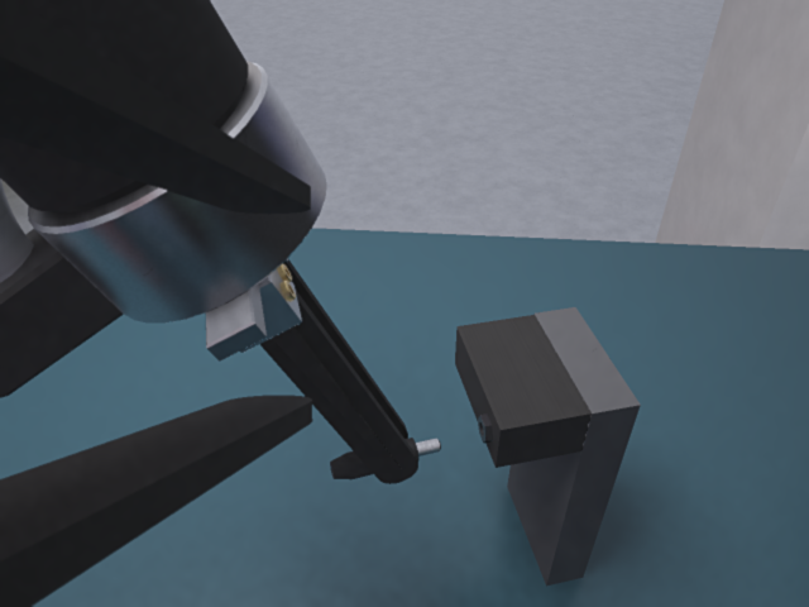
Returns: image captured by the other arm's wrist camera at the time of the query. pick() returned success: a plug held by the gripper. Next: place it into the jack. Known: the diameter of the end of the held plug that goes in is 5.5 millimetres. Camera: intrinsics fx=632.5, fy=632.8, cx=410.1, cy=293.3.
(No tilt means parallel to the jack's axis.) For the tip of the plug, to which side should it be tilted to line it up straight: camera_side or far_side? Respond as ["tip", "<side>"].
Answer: ["tip", "camera_side"]

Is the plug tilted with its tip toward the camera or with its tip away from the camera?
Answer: It's tilted 7° with its tip away from the camera.

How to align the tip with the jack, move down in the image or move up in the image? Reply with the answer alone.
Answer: up

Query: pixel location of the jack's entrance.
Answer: [481, 429]

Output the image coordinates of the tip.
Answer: [439, 444]

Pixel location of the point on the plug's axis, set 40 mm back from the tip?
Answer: [344, 467]

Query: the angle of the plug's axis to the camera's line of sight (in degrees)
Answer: 73°

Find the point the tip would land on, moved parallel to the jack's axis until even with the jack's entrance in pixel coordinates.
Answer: [483, 436]

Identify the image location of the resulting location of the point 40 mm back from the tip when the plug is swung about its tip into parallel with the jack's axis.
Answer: [342, 462]
